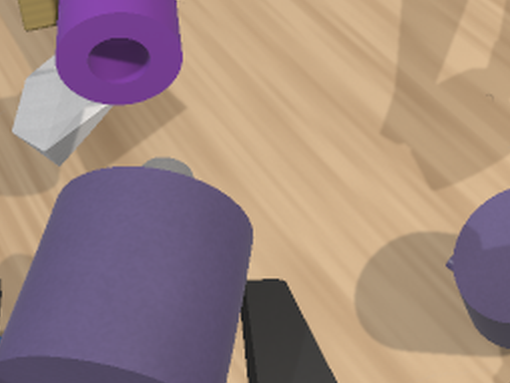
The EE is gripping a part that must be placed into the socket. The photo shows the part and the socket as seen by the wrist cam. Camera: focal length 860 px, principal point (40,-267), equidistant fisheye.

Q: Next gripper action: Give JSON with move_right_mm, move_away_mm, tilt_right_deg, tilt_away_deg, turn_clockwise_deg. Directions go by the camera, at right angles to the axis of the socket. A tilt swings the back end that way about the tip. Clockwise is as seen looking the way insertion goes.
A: {"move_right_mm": -7.4, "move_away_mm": -0.4, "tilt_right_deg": 14, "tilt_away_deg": -2, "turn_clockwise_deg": 0}
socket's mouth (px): (119,61)
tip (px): (167,172)
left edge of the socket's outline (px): (87,62)
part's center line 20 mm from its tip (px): (139,273)
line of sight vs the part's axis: 52°
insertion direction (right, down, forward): [0.06, -0.34, 0.94]
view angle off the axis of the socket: 42°
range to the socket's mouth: 16.3 cm
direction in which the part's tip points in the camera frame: [0.30, -0.38, 0.88]
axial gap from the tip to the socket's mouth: 2.8 cm
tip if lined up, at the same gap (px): (121,174)
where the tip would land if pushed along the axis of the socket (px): (158,59)
